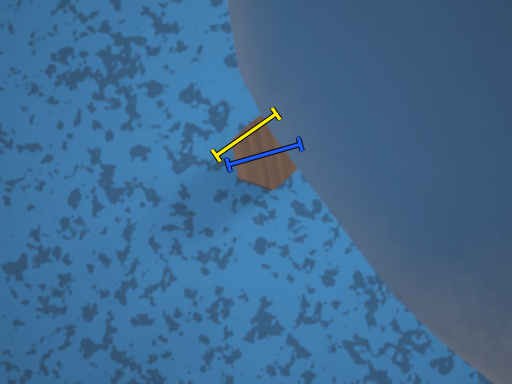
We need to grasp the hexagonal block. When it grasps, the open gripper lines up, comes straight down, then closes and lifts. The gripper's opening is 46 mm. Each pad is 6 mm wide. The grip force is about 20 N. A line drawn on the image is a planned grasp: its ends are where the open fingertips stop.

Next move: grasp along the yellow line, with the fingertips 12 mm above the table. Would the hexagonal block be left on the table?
Yes
